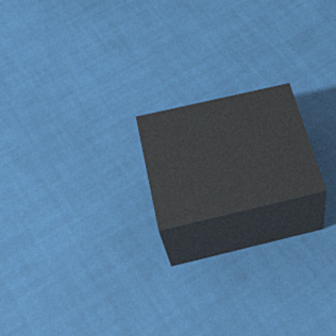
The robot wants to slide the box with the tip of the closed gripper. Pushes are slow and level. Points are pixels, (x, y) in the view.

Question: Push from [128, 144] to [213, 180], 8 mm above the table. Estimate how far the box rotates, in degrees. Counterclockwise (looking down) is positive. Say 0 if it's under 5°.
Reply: 0
